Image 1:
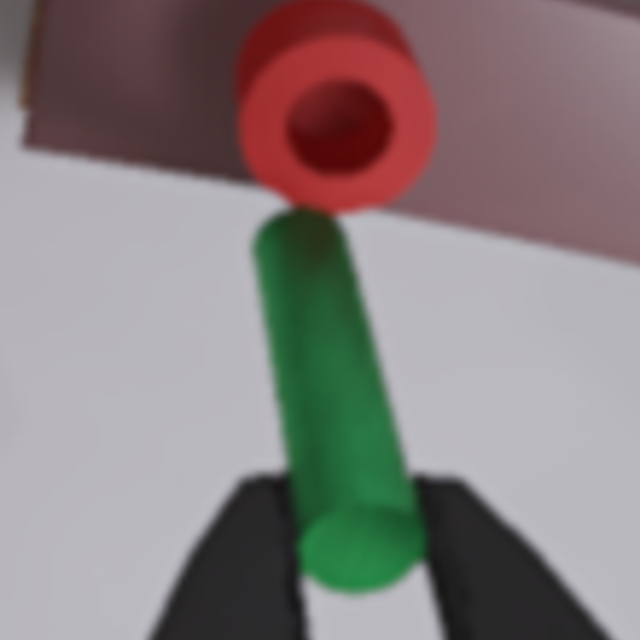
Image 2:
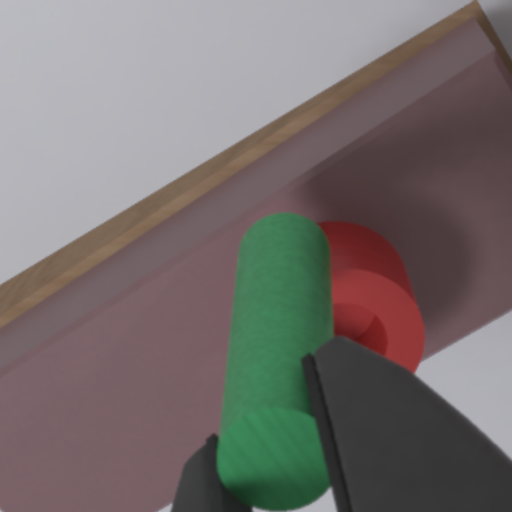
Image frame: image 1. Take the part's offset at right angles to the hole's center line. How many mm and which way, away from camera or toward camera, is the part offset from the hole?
12 mm away from the camera.
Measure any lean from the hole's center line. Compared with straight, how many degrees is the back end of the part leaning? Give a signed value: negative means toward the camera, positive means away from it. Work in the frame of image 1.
+5°
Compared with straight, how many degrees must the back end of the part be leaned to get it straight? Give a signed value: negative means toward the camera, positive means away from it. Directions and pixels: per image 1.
-5°
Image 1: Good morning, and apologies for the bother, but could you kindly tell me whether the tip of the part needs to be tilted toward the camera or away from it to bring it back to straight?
Away
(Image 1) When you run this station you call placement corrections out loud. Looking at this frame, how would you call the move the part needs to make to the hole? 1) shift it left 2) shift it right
2
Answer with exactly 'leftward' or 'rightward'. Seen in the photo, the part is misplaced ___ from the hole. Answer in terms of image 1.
leftward
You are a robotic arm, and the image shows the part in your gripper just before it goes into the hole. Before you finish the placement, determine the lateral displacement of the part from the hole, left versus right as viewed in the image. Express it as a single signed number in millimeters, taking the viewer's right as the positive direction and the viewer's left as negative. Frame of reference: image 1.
-7 mm
